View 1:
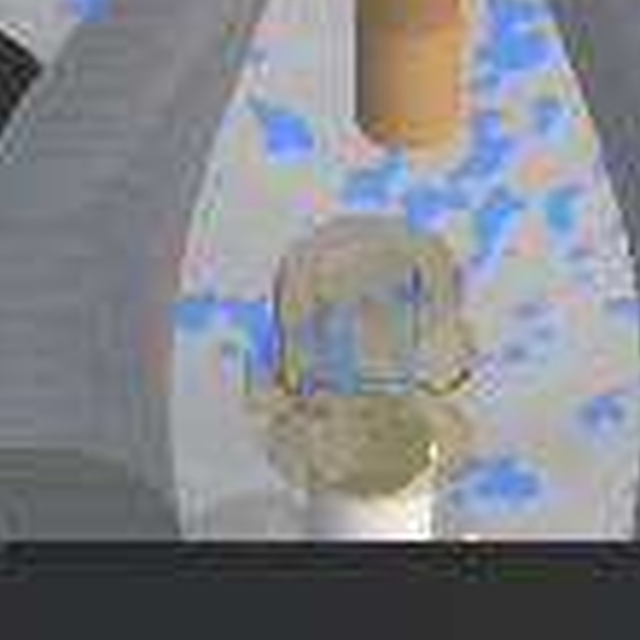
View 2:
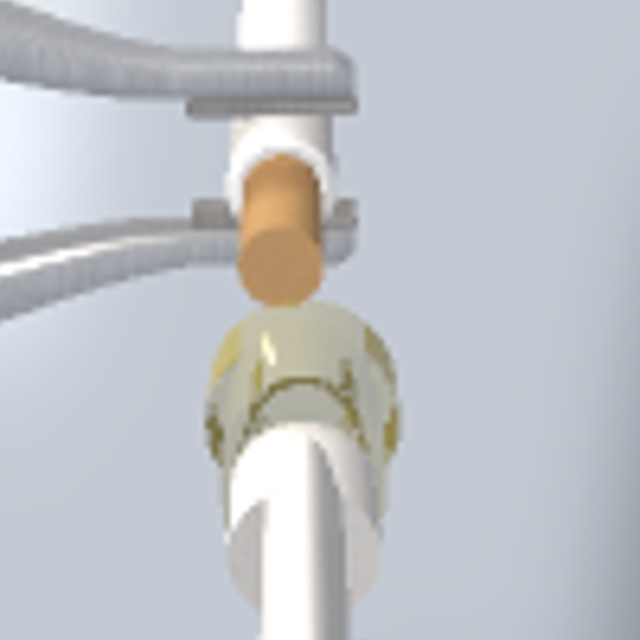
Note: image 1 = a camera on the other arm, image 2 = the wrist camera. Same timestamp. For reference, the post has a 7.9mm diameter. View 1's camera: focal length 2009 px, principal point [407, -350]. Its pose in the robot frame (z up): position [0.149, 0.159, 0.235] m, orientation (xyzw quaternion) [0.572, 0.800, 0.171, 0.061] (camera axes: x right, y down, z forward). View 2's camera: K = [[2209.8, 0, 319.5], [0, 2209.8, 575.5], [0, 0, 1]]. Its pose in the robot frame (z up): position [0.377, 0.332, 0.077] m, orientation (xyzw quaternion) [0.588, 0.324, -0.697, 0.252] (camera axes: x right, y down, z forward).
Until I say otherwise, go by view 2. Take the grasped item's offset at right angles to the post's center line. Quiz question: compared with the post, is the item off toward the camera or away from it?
Away from it
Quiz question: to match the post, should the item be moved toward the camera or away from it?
Toward it
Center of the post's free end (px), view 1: [407, 115]
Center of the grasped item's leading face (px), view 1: [368, 281]
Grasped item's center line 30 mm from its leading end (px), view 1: [370, 519]
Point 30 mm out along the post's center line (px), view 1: [407, 383]
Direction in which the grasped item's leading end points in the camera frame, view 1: [0.00, -0.87, -0.50]
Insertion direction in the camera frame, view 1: [0.00, -0.86, -0.50]
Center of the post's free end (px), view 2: [281, 267]
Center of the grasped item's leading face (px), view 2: [302, 385]
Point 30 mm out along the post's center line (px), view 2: [279, 398]
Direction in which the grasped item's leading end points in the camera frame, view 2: [-0.01, -0.47, 0.88]
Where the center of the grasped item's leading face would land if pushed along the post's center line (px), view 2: [301, 300]
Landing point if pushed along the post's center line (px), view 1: [366, 98]
